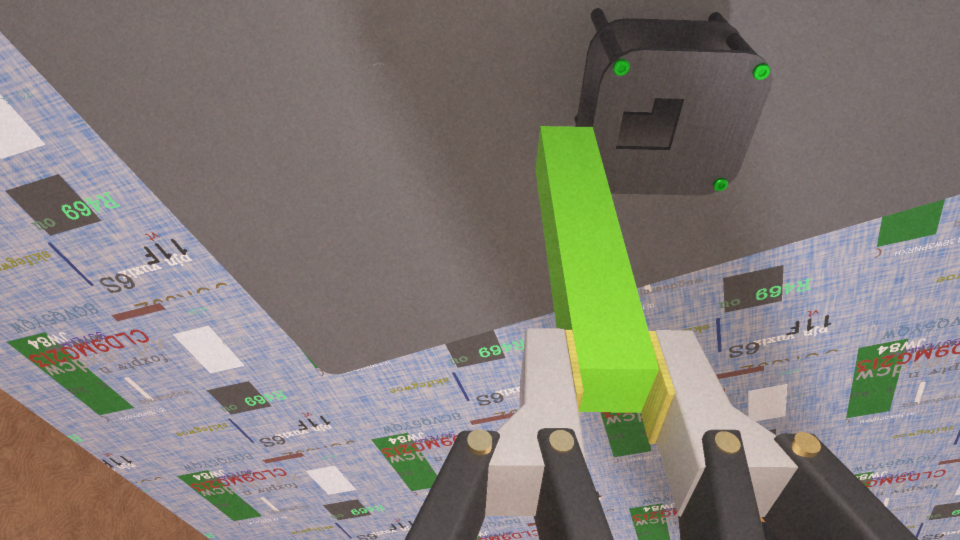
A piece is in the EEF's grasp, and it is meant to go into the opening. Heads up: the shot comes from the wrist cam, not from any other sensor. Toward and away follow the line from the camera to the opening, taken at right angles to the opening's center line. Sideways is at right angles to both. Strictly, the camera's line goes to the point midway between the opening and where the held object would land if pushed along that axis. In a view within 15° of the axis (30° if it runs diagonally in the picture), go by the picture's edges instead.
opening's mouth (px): (649, 124)
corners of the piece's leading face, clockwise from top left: (540, 126), (592, 127), (584, 170), (535, 169)
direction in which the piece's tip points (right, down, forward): [-0.01, -0.71, 0.71]
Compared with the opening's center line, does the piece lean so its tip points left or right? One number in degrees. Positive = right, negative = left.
1.3
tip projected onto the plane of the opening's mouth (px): (561, 141)
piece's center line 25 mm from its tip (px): (572, 194)
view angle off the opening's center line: 31.9 degrees
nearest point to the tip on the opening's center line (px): (652, 131)
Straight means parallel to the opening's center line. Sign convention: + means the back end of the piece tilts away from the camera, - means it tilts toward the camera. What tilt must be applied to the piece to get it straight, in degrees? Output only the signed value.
-3.2
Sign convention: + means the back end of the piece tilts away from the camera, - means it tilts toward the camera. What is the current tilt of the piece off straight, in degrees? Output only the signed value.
+3.2
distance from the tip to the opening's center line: 30.0 mm
